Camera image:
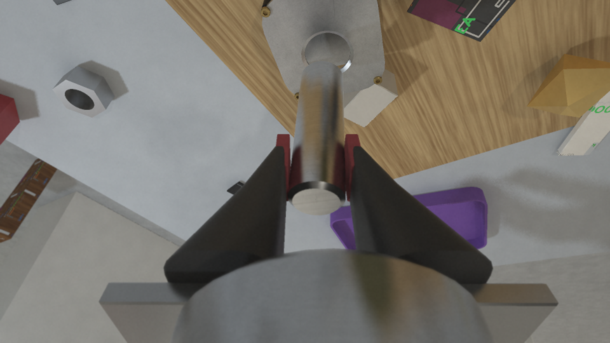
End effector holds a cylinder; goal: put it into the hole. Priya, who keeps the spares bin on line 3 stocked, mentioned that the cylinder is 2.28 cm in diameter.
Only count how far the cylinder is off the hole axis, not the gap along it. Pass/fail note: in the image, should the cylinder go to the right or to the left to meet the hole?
To the right
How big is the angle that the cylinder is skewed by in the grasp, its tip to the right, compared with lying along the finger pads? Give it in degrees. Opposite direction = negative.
+4
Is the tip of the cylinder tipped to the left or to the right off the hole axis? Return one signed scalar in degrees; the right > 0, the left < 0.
0
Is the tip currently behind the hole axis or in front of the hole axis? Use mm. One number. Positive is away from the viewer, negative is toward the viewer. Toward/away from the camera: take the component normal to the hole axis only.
+1
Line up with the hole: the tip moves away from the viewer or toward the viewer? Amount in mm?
toward, 1 mm
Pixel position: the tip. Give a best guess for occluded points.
(322, 77)
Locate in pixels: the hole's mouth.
(327, 55)
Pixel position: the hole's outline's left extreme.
(304, 55)
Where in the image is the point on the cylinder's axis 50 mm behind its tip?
(318, 145)
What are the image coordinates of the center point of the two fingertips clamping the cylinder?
(317, 151)
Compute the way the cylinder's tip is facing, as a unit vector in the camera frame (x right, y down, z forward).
[0.06, -0.78, 0.62]
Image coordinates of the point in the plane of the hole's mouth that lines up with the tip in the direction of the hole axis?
(323, 56)
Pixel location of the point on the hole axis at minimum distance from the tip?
(326, 76)
